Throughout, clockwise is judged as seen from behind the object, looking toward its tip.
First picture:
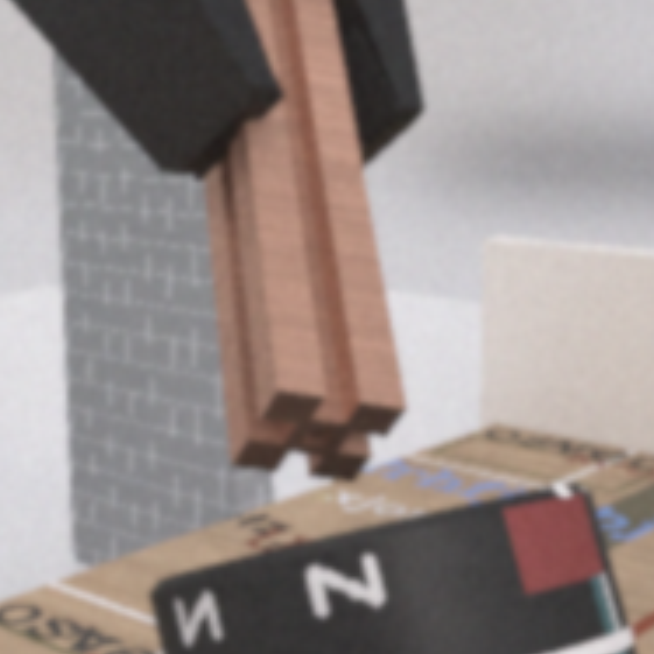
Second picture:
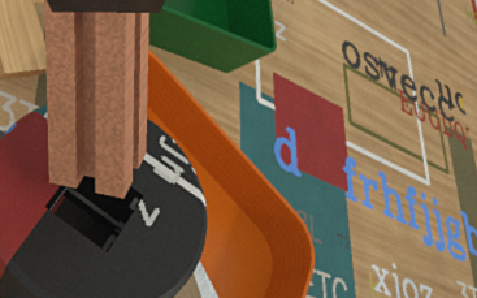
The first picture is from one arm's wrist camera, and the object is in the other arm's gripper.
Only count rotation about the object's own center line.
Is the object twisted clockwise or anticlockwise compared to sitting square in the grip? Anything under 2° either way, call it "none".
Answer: clockwise

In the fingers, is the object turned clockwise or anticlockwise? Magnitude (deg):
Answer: 18.2° clockwise
